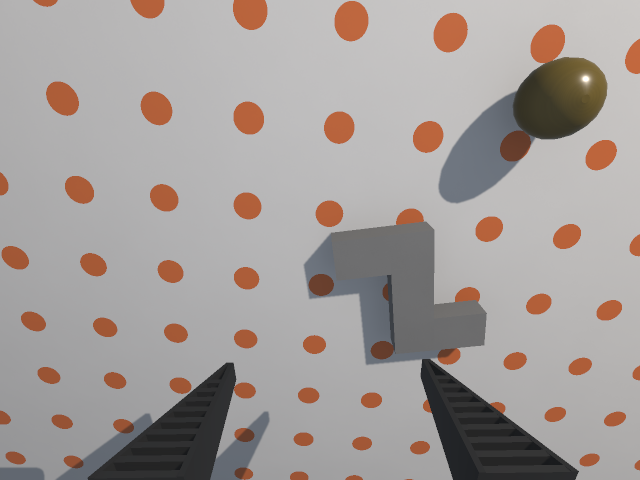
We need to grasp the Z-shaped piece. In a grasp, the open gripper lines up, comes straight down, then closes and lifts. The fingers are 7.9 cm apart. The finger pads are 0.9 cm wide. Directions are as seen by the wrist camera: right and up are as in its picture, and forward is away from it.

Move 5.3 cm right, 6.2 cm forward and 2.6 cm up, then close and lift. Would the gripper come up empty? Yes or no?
No

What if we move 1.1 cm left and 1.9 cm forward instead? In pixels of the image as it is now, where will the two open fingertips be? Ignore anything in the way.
(222, 355) and (385, 352)

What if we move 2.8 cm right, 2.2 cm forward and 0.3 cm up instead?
(303, 346) and (463, 343)

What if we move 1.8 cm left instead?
(192, 371) and (378, 367)

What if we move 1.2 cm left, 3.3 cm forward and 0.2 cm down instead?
(229, 349) and (379, 346)

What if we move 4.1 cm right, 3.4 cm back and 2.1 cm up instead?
(335, 349) and (586, 344)

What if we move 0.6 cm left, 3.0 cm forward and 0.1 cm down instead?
(239, 349) and (392, 346)
